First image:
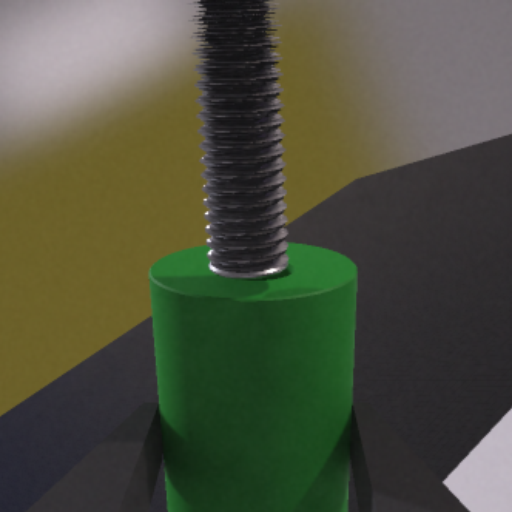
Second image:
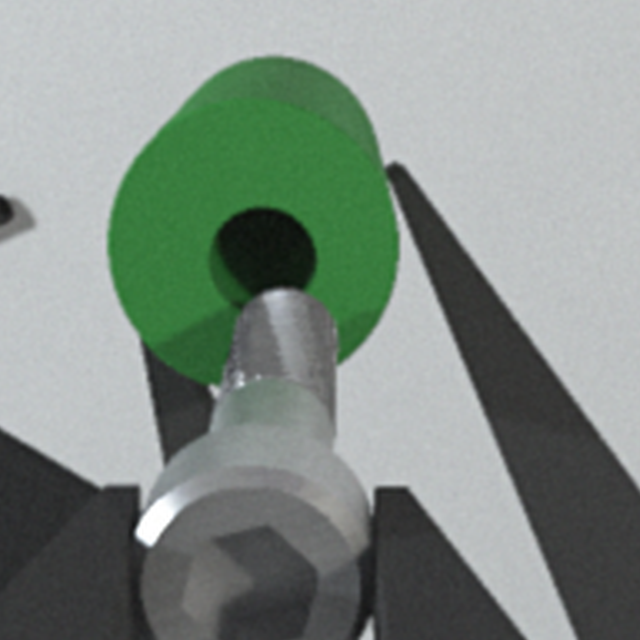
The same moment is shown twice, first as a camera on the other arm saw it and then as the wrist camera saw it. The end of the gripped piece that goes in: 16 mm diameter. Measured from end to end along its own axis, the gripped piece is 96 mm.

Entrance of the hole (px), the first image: (256, 269)
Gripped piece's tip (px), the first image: (248, 267)
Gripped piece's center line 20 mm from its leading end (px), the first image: (243, 161)
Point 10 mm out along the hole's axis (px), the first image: (255, 221)
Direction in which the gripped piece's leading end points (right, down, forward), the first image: [0.03, 0.88, 0.48]
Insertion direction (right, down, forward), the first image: [0.00, 0.89, 0.45]
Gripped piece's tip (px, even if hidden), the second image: (286, 338)
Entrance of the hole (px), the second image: (262, 261)
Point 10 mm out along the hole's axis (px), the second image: (260, 273)
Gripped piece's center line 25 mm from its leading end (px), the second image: (279, 385)
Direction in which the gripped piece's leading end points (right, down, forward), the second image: [0.02, -0.36, 0.93]
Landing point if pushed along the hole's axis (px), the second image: (286, 333)
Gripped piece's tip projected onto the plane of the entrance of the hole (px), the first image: (249, 285)
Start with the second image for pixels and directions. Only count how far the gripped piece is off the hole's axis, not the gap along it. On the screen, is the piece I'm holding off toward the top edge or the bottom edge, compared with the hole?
bottom
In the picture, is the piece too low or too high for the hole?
It's too low in the picture.
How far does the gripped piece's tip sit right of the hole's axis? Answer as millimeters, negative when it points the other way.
+3.5
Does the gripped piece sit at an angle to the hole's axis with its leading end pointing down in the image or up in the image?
Up
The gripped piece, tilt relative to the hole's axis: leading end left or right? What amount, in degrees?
1 deg right
